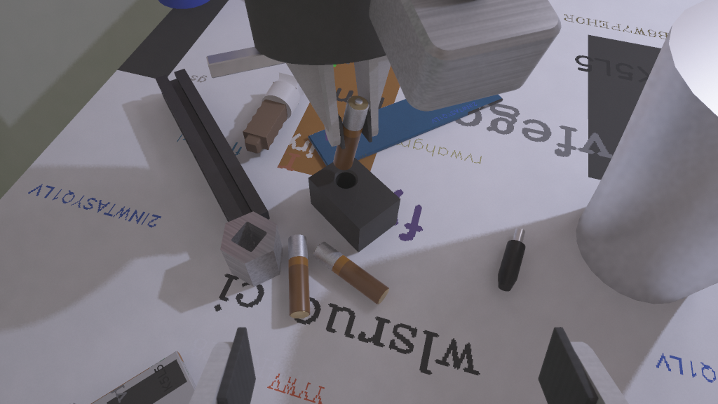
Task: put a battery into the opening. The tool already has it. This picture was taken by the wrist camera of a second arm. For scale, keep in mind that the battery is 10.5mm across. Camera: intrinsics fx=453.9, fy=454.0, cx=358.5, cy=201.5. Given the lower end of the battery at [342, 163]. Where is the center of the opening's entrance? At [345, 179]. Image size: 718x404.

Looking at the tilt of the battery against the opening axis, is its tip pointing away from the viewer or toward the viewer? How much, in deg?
1 degree toward

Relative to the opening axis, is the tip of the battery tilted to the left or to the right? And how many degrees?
10 degrees left

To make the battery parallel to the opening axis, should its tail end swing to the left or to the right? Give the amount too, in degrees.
10 degrees left

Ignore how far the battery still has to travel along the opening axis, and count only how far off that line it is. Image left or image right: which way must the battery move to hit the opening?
Image right

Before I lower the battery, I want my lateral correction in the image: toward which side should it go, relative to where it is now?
The right.

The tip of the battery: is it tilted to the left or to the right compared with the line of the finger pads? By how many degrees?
9 degrees left

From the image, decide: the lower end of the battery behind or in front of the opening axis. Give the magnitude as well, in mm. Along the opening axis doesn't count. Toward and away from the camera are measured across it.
4.7 mm behind

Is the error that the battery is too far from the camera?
Yes
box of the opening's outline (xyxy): [335, 171, 356, 187]
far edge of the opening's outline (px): [345, 170]
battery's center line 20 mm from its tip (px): [349, 137]
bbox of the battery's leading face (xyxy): [333, 156, 351, 170]
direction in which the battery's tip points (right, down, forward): [-0.19, 0.57, 0.80]
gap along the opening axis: 8.2 mm
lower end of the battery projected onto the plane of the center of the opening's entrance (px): [342, 172]
